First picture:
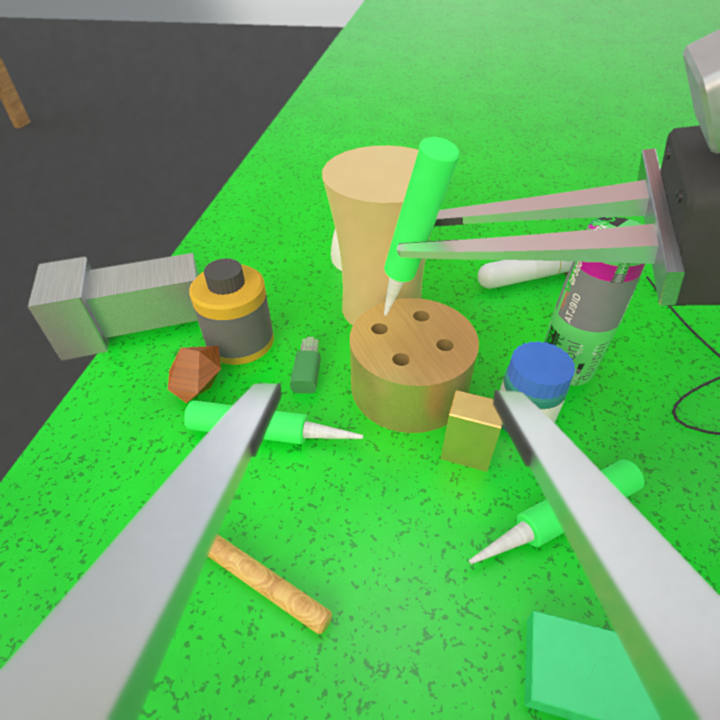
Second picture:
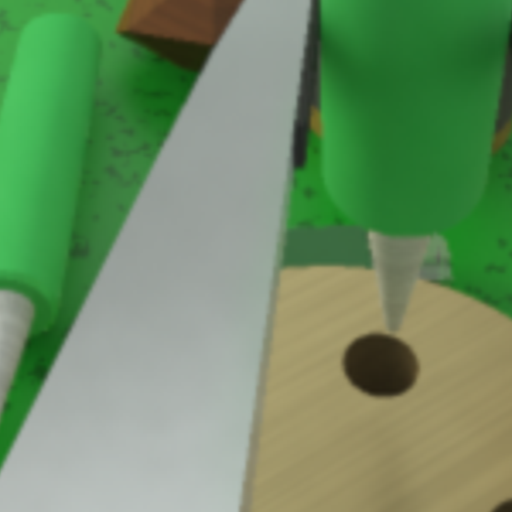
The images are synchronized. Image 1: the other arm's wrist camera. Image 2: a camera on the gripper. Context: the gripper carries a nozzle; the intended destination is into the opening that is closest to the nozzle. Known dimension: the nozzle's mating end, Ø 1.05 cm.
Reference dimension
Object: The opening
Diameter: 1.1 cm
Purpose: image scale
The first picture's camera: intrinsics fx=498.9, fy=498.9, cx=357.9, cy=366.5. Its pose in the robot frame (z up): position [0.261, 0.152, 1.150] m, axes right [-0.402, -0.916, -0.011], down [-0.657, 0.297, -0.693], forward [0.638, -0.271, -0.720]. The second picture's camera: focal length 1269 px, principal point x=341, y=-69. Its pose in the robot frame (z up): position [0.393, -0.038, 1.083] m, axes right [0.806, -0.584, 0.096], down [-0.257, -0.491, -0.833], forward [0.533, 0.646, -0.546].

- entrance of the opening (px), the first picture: x=379, y=328
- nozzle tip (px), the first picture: x=385, y=314
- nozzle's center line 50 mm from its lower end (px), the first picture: x=405, y=253
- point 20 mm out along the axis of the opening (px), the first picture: x=380, y=304
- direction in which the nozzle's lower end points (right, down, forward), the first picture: [-0.18, 0.58, 0.79]
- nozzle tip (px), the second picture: x=393, y=325
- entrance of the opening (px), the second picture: x=380, y=364
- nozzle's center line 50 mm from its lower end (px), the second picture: x=409, y=98
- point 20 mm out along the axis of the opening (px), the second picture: x=397, y=267
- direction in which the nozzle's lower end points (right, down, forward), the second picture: [-0.01, 0.70, 0.71]
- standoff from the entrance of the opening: 12.7 mm
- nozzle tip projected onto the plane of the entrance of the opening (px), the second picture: x=382, y=386
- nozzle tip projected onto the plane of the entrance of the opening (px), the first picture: x=384, y=329
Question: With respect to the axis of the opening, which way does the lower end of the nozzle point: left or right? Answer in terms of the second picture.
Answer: right
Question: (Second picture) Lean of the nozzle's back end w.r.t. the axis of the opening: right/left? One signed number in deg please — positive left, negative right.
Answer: +3
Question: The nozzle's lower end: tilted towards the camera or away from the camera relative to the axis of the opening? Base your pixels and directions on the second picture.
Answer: away
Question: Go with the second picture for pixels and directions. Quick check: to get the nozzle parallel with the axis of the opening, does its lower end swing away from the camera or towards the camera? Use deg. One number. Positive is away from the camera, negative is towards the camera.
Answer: -13
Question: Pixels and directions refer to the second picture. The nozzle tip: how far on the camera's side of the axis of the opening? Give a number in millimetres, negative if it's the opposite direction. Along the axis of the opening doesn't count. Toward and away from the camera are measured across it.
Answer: +3.5
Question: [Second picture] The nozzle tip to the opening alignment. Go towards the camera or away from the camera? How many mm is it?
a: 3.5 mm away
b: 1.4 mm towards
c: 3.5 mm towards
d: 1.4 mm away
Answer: a
